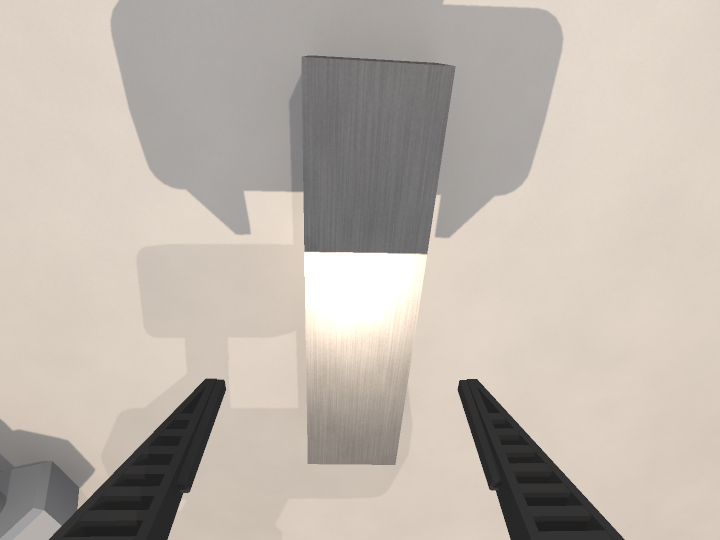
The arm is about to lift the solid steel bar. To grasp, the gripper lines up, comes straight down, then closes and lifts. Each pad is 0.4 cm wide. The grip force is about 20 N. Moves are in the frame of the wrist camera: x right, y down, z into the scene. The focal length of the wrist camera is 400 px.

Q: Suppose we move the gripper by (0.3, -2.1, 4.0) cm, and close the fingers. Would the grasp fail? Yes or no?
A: No

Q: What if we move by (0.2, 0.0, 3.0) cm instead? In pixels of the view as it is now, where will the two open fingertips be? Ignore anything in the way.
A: (258, 360) and (443, 361)

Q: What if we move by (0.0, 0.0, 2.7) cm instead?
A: (250, 362) and (440, 363)
